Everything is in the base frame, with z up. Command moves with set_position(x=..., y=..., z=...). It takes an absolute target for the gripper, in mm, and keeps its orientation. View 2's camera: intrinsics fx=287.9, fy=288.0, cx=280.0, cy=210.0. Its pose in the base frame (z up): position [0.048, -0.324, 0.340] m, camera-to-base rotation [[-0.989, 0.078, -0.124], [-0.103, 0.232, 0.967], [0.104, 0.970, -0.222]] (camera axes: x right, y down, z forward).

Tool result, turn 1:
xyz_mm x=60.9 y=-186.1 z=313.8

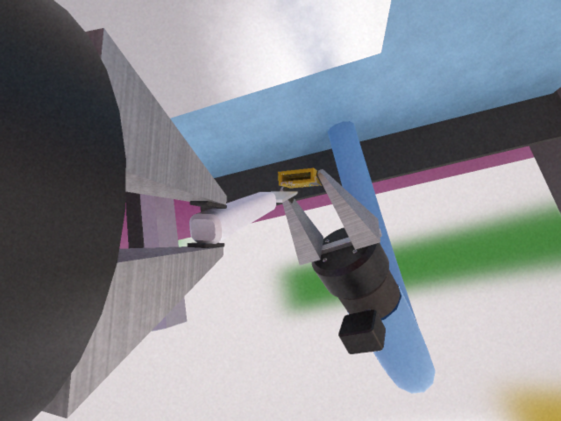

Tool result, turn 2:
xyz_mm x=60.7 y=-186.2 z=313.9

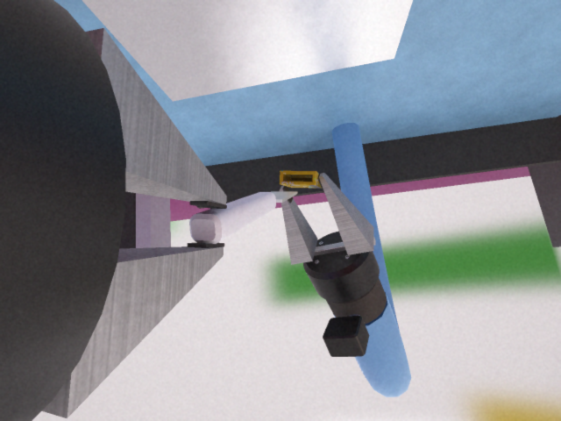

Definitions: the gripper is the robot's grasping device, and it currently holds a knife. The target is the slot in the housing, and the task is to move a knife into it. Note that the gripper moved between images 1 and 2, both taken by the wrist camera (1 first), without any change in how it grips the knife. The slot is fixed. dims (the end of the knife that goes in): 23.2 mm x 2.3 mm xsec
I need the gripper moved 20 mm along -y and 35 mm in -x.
set_position(x=25.7, y=-206.2, z=313.9)
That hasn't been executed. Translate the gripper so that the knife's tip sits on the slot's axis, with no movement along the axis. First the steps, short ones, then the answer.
Now at x=60.7 y=-186.2 z=313.9
Move by x=-9.7 y=-6.6 z=-11.4
x: 60.7 - 9.7 = 51.0
y: -186.2 - 6.6 = -192.8
z: 313.9 - 11.4 = 302.5
Final answer: set_position(x=51.0, y=-192.8, z=302.5)
